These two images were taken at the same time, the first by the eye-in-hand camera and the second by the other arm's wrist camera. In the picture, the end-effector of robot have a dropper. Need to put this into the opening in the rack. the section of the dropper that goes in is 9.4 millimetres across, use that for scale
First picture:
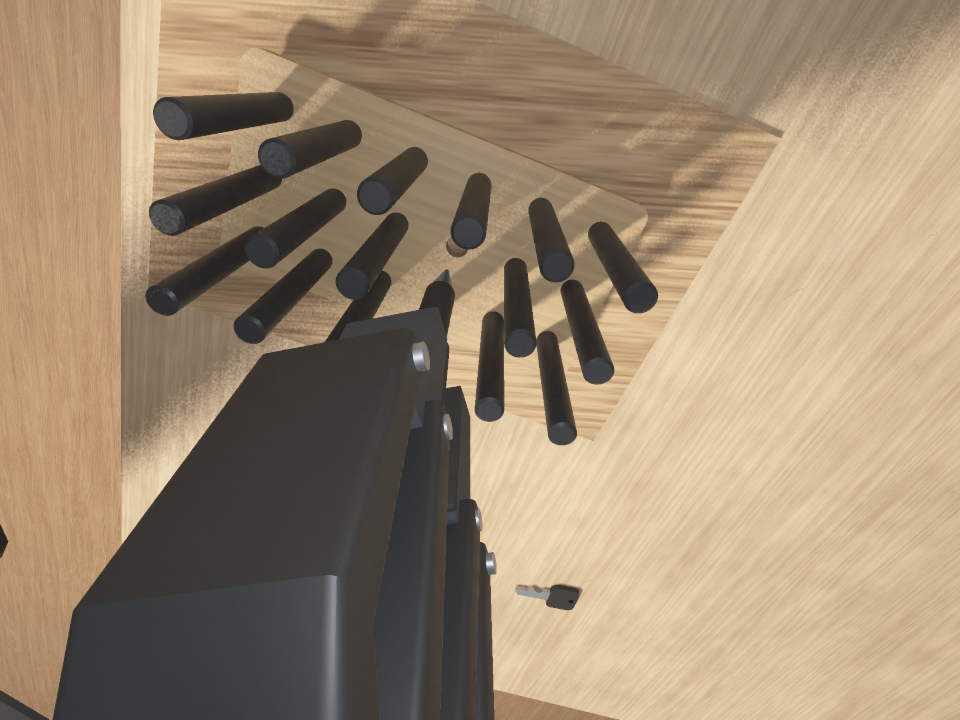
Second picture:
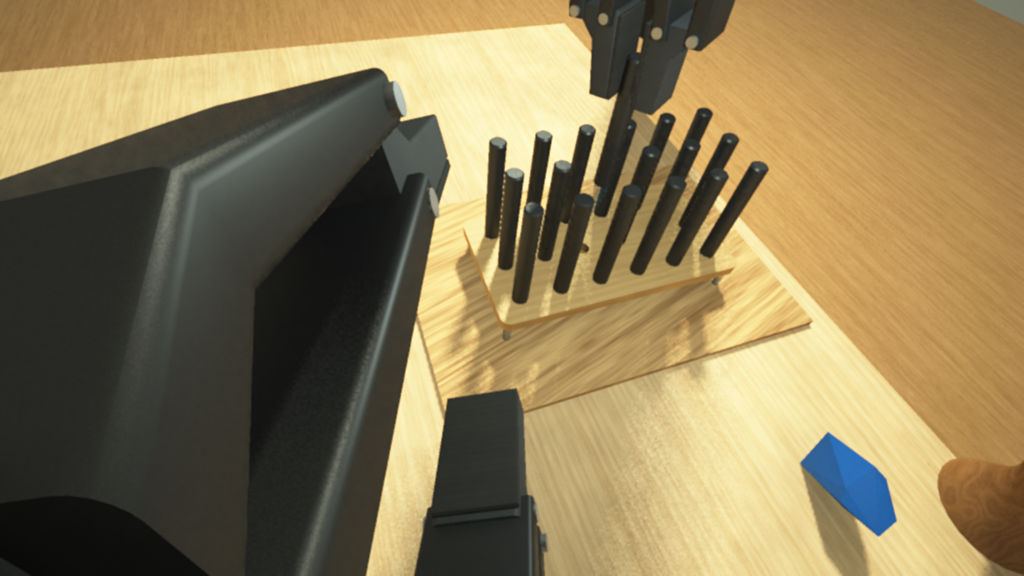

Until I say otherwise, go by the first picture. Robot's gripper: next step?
Move the dropper 1.4 mm right and 1.0 mm towards the camera. Then slide it straight in.
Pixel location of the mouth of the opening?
(457, 246)
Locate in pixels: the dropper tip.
(446, 271)
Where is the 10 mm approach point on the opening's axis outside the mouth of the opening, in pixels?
(455, 253)
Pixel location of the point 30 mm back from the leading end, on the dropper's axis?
(438, 301)
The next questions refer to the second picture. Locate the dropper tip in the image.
(593, 212)
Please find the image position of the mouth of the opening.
(582, 248)
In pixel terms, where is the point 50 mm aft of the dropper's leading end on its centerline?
(613, 145)
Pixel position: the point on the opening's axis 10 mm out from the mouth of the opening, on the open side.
(585, 237)
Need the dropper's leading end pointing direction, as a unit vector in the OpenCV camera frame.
[-0.08, 0.60, 0.80]
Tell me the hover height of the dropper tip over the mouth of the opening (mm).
31.8 mm
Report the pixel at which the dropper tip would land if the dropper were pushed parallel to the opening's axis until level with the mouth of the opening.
(583, 246)
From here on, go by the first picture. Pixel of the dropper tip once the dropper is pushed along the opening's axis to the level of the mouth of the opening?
(453, 247)
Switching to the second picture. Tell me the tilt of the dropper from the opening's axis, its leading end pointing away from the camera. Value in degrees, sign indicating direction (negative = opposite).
0
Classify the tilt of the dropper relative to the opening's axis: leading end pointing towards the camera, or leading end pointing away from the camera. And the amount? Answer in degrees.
0°
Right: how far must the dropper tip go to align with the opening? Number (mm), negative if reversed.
-0.4
